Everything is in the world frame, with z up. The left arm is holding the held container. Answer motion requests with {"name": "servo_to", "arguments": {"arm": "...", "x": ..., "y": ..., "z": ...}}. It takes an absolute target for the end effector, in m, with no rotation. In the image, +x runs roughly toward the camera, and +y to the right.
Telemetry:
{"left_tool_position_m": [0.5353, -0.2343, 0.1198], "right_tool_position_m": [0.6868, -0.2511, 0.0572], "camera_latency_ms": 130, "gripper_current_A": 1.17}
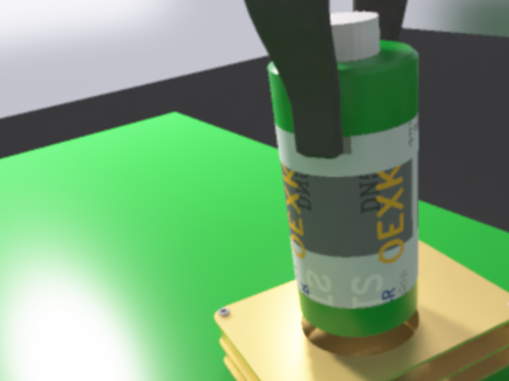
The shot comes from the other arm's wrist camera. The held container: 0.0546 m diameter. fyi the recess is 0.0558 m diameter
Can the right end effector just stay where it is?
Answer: {"name": "servo_to", "arguments": {"arm": "right", "x": 0.6868, "y": -0.2511, "z": 0.0572}}
